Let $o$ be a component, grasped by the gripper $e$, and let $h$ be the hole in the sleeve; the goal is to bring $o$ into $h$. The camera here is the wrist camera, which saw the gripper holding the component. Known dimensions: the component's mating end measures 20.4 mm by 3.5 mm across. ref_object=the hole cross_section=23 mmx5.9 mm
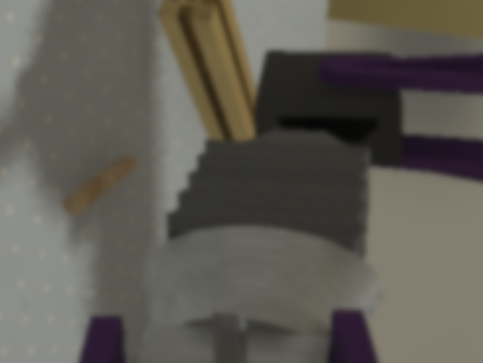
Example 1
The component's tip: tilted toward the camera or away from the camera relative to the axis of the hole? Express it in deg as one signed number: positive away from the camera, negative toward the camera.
0

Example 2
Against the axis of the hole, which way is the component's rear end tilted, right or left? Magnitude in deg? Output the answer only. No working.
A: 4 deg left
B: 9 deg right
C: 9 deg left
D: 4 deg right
A

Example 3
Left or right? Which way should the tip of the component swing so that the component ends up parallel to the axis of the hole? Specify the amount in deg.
left, 4 deg

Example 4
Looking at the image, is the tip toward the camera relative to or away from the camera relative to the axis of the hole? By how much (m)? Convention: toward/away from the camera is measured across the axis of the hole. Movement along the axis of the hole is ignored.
toward, 0.0085 m

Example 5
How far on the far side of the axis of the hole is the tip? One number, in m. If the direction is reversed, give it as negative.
-0.0085

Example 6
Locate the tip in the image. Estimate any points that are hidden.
[300, 134]

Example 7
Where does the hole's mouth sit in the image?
[328, 130]

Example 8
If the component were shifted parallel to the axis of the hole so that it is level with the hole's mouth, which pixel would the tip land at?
[303, 94]

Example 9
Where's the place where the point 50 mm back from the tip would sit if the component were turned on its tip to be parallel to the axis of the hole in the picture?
[291, 259]
